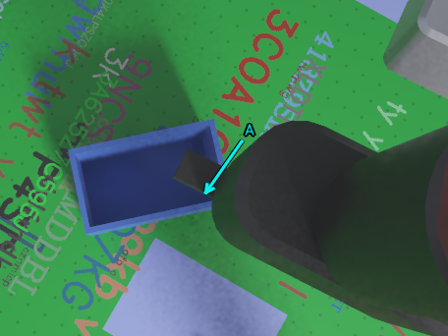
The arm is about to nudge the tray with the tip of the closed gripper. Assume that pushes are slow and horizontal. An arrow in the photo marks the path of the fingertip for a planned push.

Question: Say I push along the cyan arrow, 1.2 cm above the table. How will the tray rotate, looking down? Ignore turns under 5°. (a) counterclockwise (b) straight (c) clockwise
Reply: c
